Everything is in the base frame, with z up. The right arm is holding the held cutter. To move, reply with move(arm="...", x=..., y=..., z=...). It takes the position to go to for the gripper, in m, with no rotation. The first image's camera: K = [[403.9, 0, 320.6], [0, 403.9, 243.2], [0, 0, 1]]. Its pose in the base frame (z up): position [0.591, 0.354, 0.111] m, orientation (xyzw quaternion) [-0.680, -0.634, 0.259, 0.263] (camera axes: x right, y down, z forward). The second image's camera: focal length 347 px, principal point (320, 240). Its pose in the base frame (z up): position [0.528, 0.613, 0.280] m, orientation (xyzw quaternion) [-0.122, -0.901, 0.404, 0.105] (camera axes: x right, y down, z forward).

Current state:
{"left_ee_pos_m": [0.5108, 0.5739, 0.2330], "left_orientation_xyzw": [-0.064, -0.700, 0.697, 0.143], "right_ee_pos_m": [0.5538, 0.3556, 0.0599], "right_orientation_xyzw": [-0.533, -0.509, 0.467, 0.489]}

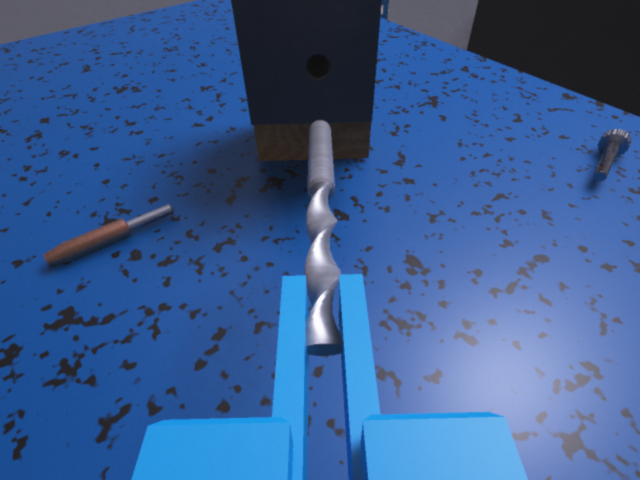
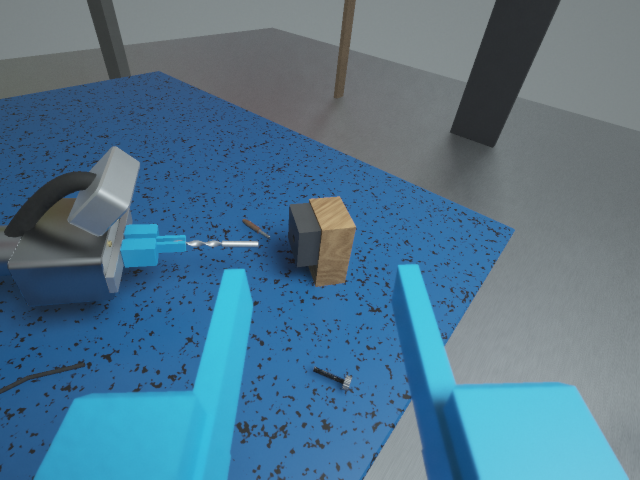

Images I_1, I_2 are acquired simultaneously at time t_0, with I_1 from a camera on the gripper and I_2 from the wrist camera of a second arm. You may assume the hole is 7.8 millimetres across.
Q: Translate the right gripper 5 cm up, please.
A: move(arm="right", x=0.5538, y=0.3556, z=0.1099)
